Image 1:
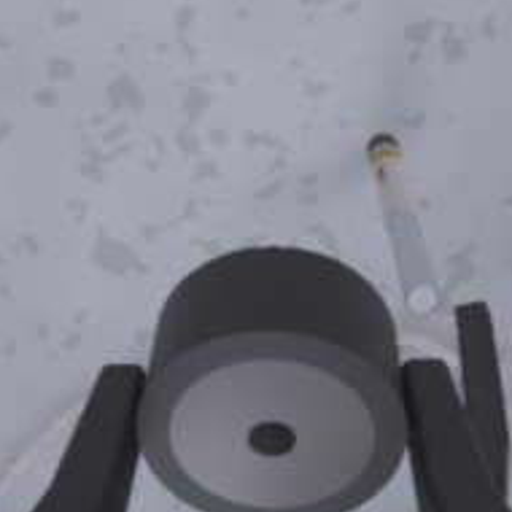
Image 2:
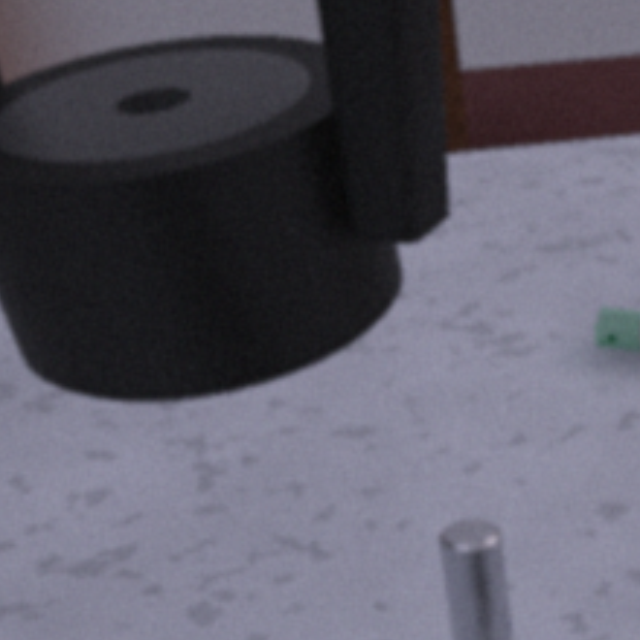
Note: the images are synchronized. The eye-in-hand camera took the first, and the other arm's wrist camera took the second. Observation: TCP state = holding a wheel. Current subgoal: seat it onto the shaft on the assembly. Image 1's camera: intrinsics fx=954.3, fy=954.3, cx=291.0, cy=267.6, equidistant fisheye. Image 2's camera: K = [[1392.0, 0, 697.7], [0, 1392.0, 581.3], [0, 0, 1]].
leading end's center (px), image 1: x=275, y=345
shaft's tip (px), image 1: x=422, y=299
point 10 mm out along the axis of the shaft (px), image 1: x=429, y=327
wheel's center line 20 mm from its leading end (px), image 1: x=272, y=434
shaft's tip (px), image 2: x=469, y=531
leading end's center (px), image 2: x=218, y=308
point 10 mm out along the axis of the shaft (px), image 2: x=458, y=443
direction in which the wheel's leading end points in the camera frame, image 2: [0.07, 0.78, 0.62]
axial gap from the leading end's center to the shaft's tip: 0.0212 m
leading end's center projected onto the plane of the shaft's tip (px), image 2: x=258, y=495
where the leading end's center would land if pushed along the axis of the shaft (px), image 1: x=277, y=283

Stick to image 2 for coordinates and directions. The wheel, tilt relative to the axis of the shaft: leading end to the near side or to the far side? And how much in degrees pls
far side, 6.1°

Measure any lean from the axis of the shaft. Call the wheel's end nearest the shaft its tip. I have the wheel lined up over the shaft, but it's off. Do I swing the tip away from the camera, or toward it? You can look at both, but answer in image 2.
Toward the camera.

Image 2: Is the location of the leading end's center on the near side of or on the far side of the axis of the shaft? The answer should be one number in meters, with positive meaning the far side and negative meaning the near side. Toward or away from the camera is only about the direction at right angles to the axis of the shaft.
0.0154

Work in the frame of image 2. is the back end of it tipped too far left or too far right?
left

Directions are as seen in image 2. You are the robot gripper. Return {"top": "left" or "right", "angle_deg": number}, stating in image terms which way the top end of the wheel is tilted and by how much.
{"top": "left", "angle_deg": 4.2}
